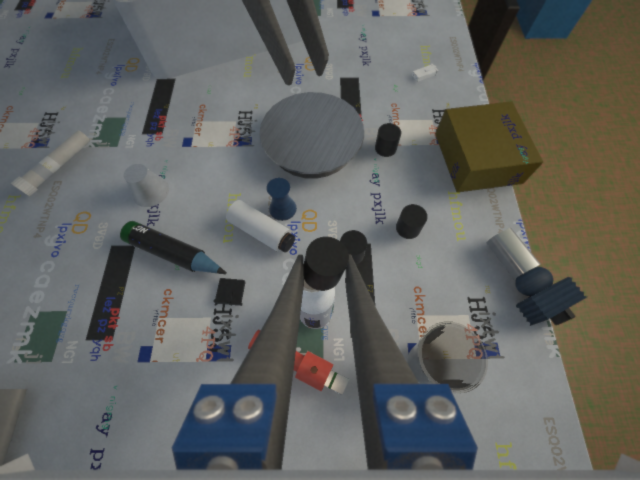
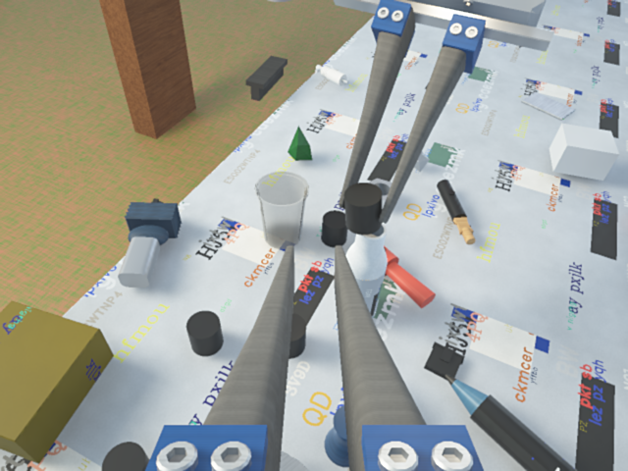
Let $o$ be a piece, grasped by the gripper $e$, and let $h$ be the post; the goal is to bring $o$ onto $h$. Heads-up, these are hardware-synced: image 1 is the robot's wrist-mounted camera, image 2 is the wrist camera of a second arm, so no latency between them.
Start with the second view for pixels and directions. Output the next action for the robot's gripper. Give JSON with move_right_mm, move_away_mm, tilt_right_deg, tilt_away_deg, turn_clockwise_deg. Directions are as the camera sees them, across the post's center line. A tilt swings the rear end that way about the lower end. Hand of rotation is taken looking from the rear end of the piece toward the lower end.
{"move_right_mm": 5.2, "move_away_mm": 0.2, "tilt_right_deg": 8, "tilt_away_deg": 0, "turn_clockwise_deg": 0}
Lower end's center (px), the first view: [321, 272]
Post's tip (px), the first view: [312, 277]
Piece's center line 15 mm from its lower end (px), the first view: [325, 261]
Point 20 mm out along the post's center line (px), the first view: [311, 263]
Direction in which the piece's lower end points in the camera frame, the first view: [-0.13, 0.44, 0.89]
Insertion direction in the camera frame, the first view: [0.00, 0.41, 0.91]
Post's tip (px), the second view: [372, 228]
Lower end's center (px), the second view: [363, 222]
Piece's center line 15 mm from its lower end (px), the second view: [363, 203]
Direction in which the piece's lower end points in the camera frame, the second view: [0.09, 0.71, 0.69]
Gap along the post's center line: 3.6 mm
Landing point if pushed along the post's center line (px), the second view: [363, 227]
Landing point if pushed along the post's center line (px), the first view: [321, 274]
